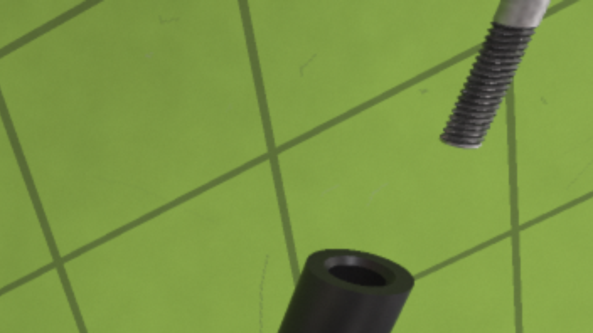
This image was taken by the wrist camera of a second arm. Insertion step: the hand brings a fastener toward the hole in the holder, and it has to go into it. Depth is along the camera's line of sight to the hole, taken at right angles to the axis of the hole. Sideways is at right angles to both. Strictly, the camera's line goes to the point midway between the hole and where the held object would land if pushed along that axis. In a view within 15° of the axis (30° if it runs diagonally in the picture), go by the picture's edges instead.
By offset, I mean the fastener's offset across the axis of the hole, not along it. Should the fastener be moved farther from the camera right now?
Yes

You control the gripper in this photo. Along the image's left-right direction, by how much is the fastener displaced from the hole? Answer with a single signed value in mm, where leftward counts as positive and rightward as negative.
-2.8 mm
